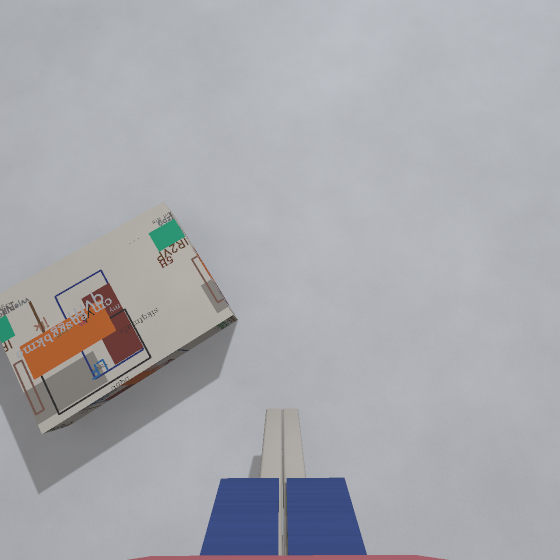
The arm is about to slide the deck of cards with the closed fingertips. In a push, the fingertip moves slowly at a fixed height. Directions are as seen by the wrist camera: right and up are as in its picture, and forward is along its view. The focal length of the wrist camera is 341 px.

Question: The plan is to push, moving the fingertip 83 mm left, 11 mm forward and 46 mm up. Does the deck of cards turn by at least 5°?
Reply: No.
